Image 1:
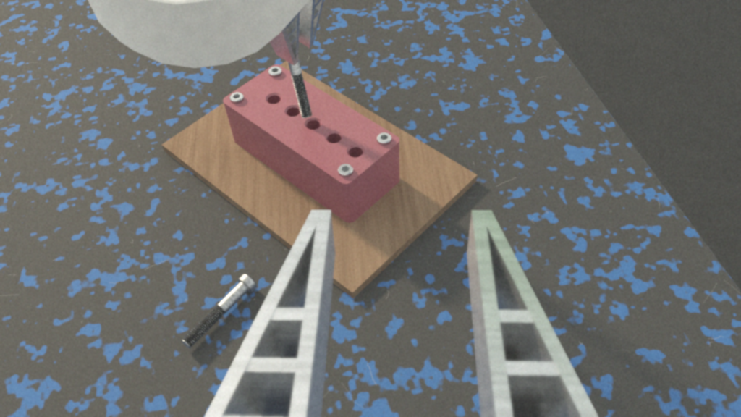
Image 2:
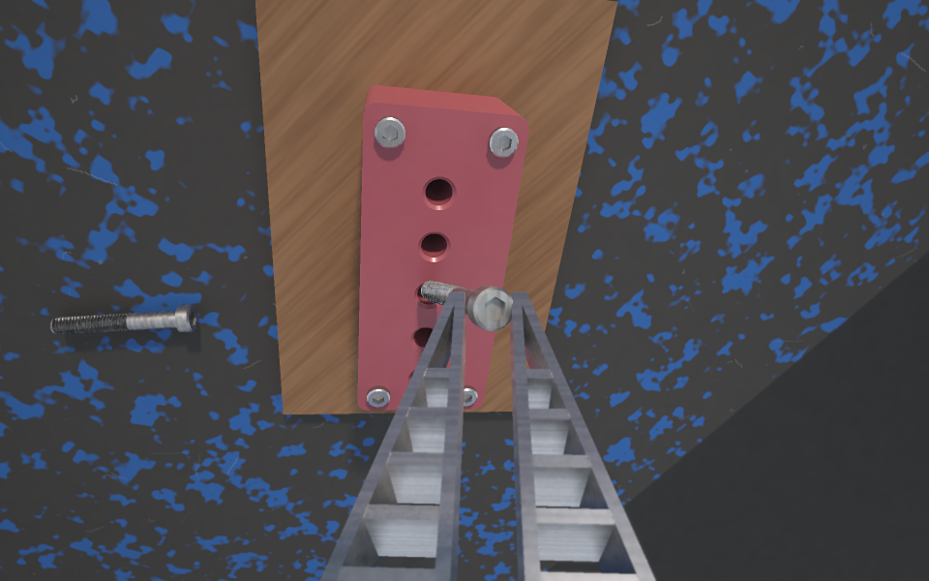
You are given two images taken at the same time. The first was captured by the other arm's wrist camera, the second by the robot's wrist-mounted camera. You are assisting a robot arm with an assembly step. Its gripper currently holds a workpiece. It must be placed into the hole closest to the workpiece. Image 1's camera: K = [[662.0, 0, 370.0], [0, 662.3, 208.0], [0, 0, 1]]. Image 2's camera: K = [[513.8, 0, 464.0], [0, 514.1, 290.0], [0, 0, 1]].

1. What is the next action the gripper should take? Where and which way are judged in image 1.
Tilt the workpiece's rear end 5° right and 26° toward the camera, pivoting on its tip. Shift the workpiece 2.1 mm right and 2.1 mm toward the camera. Then guide it straight in.
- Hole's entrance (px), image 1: [313, 123]
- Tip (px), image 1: [307, 116]
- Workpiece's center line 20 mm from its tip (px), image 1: [296, 72]
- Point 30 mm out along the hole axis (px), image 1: [305, 69]
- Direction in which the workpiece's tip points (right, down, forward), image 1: [0.19, 0.88, 0.43]
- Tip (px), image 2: [430, 290]
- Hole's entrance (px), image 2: [429, 295]
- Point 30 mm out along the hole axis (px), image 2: [443, 370]
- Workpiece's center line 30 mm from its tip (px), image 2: [480, 305]
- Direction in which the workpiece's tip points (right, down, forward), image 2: [-0.37, -0.09, 0.92]
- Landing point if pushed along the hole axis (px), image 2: [429, 284]
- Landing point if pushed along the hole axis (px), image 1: [307, 121]

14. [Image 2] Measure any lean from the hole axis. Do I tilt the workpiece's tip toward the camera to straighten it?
Yes.

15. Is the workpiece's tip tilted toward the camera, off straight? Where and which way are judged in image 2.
No.

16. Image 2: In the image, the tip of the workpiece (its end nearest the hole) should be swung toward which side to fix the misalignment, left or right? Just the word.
right
